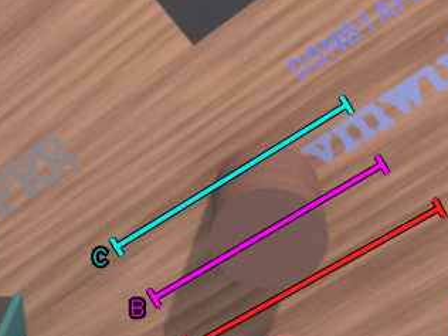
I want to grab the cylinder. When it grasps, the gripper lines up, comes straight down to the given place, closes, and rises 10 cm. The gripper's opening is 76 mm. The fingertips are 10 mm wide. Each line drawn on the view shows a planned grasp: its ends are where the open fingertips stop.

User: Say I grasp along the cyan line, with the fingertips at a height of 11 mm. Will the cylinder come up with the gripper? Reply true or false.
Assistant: false
